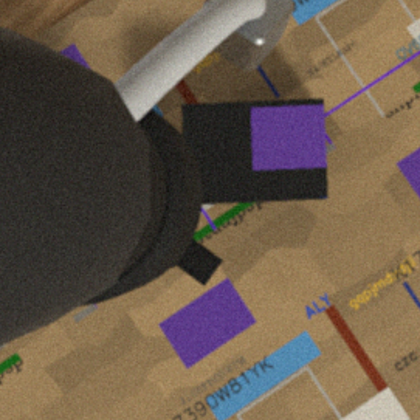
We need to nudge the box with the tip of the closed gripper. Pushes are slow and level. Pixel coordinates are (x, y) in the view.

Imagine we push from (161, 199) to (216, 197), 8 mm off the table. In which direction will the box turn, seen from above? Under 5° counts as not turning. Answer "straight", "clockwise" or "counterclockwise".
counterclockwise

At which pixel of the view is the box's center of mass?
(256, 153)

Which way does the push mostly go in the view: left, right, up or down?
right
